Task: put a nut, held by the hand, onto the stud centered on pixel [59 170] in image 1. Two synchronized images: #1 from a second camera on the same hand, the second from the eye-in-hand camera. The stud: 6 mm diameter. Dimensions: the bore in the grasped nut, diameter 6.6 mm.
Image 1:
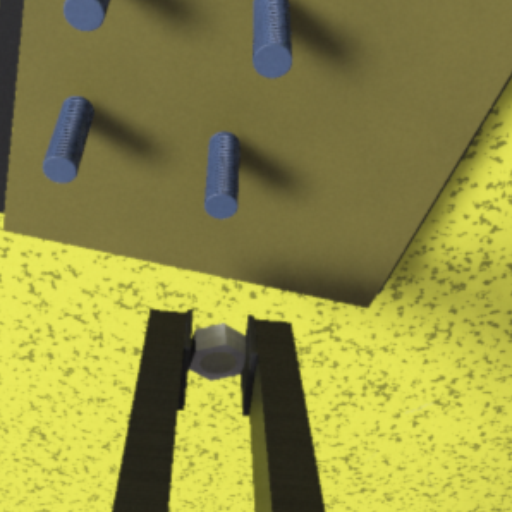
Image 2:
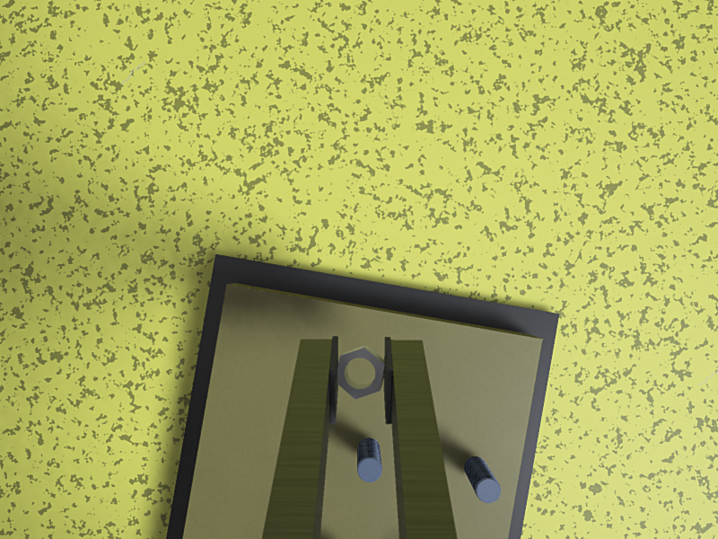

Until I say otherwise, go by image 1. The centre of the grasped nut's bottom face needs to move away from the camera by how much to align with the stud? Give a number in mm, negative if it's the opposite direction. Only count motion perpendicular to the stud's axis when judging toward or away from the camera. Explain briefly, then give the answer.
Image 1: leading end at [216, 340], stud at [59, 170]
Image 2: leading end at [362, 369], stud at [488, 490]
Let g be the gap along the axis, d the offset away from image 1's camera, and s the offset to the right in image 1
s ≈ 31.8 mm
In image 1 it looks 21.4 mm out along the axis: 0.65 g + 0.75 d - 0.14 s = 21.4
In image 2 it looks -33.9 mm out along the axis: 0.36 g - 0.76 d - 0.54 s = -33.9
Solving: g = 9.3 mm, d = 26.4 mm
So: -26.4
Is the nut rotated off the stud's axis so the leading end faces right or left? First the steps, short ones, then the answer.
Leading end at [216, 340]
10 mm back along its center line: [220, 385]
If it were straight, that would be at [214, 385]
The difference has a component of 6.1 px right
At about 5.66 px/mm, that's 6.1 / 5.66 = 1.1 mm
Its tail end leans asin(1.1 / 10) = 6° that way, so its leading end points left
So: left
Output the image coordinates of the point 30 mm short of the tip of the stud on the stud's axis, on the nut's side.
[17, 305]
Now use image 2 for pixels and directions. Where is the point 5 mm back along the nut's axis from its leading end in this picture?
[359, 373]
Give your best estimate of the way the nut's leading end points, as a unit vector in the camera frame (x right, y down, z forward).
[0.11, 0.00, 0.99]
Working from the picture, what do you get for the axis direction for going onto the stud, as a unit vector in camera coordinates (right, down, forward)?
[0.00, 0.00, 1.00]
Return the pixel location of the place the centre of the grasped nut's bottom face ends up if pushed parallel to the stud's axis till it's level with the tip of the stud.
[362, 363]
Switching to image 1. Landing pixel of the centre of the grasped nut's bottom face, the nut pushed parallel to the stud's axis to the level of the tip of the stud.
[218, 303]
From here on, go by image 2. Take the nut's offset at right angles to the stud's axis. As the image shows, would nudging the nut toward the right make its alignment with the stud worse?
No
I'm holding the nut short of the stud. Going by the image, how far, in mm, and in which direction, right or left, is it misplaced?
29.2 mm, left
